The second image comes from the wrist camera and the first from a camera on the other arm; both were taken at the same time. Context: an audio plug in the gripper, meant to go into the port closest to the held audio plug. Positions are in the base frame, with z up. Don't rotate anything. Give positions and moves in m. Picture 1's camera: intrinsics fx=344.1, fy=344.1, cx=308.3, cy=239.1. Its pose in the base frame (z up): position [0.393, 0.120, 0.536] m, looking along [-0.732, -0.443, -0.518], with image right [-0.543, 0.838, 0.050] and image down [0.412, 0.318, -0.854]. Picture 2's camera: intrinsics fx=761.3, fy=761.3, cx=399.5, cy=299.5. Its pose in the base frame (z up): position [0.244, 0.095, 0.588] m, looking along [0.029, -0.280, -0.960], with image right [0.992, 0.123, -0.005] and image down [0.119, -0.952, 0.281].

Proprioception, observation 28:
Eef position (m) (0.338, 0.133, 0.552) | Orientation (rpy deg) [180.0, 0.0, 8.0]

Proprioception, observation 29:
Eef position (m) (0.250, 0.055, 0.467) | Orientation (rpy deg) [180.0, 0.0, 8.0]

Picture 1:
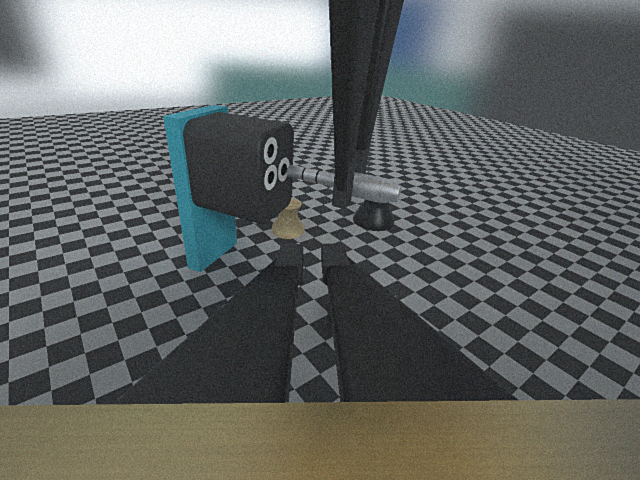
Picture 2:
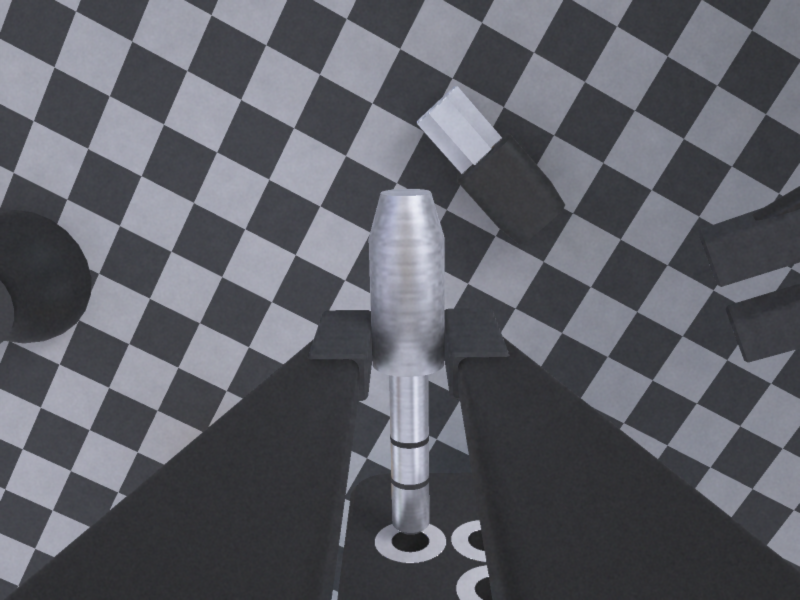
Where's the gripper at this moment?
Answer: (0.250, 0.055, 0.467)
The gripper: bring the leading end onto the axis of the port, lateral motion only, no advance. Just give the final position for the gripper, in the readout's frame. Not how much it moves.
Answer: (0.250, 0.055, 0.467)
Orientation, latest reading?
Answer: [180.0, 0.0, 8.0]
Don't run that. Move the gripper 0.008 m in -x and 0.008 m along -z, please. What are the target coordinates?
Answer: (0.242, 0.055, 0.459)
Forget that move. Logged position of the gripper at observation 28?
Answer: (0.338, 0.133, 0.552)
